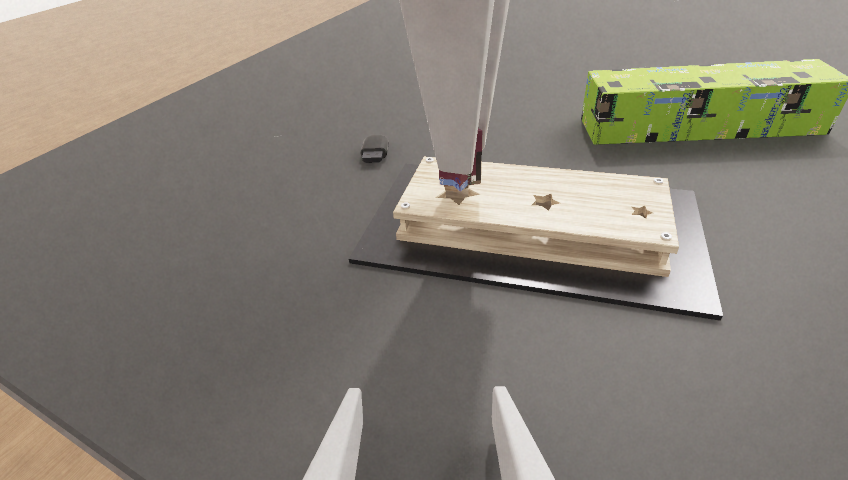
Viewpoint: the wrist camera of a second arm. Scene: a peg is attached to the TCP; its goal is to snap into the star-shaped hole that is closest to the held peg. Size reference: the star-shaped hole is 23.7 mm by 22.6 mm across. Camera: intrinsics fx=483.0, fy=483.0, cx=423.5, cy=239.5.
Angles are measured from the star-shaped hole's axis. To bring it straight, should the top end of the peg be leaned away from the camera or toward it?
Lean it 3 degrees toward the camera.
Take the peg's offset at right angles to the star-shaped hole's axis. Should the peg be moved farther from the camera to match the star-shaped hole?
Yes
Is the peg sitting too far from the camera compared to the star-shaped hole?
No
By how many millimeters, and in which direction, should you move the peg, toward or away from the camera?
2.3 mm away from the camera
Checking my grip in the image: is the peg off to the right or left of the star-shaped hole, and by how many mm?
Right, 1.7 mm
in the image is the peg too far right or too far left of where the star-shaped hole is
too far right
